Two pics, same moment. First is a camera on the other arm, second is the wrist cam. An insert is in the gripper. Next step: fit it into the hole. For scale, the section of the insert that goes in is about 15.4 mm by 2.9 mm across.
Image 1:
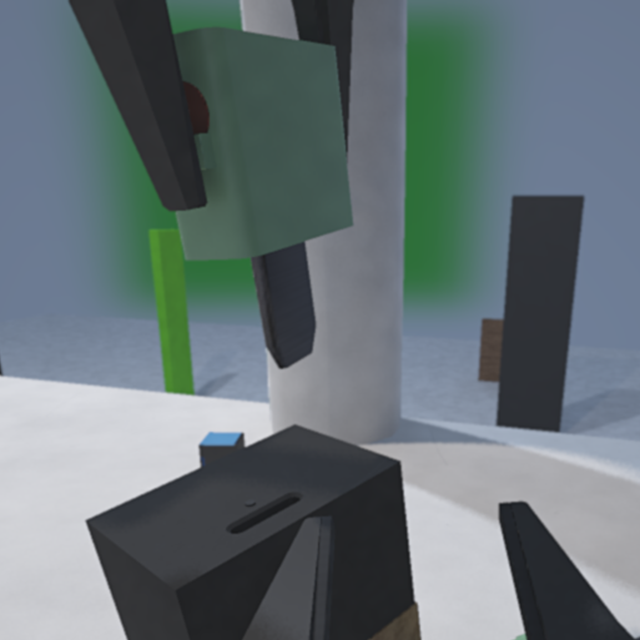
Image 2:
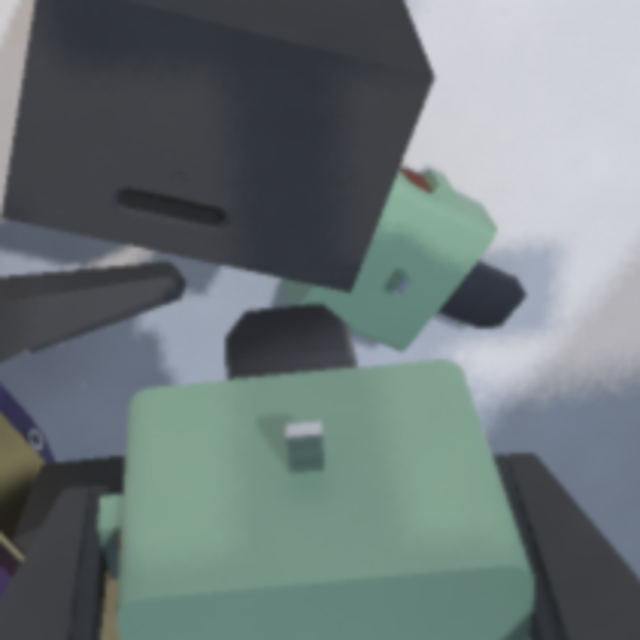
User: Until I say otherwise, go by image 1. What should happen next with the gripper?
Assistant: Roll the insert 20° clockwise, as seen from its rear end. Shift the insert 10.6 mm left and 10.5 mm toward the camera. Then guide it straight in.
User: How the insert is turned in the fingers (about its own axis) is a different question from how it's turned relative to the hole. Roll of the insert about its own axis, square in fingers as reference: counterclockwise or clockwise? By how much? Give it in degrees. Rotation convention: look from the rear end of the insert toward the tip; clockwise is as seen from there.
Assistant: 0°
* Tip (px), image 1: (295, 360)
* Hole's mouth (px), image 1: (265, 512)
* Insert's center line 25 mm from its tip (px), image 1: (274, 220)
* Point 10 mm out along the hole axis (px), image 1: (256, 464)
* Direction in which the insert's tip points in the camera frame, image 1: [0.10, 0.91, 0.41]
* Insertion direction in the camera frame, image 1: [0.11, 0.90, 0.43]
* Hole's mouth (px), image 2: (170, 209)
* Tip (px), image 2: (284, 312)
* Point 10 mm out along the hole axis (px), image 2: (168, 246)
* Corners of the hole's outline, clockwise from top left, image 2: (119, 188), (225, 212), (220, 230), (115, 207)
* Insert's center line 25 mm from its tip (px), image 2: (301, 443)
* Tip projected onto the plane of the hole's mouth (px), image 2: (275, 214)
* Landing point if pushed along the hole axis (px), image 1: (315, 476)
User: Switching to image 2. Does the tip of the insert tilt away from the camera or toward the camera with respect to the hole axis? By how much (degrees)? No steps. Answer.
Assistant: 0°
